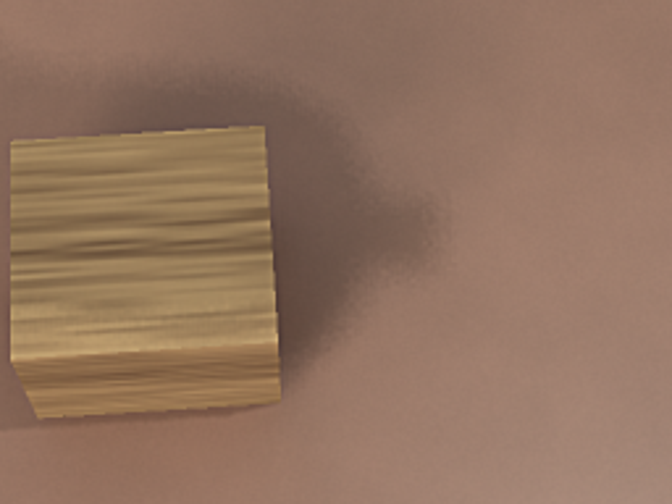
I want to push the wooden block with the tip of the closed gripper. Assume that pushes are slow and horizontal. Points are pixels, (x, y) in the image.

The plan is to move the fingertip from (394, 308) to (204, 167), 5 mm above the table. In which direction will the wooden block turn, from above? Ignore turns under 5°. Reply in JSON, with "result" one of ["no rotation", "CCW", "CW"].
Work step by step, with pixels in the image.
In the image, it goes mostly left.
The center of mass is at (148, 275). Projected to the push's height, it's at (154, 299).
The push's line passes above the center of mass.
Pushing left, above the center of mass, turns it counterclockwise.
Answer: {"result": "CCW"}
